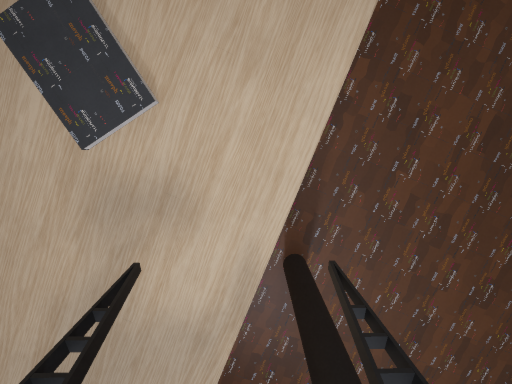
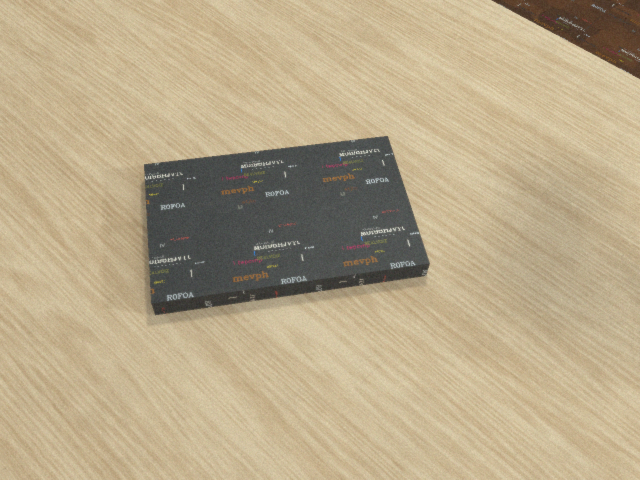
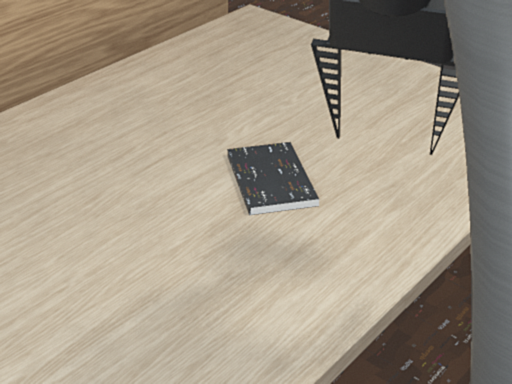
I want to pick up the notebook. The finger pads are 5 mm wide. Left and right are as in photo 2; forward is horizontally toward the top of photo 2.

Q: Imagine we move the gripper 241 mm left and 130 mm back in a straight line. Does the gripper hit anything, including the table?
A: No
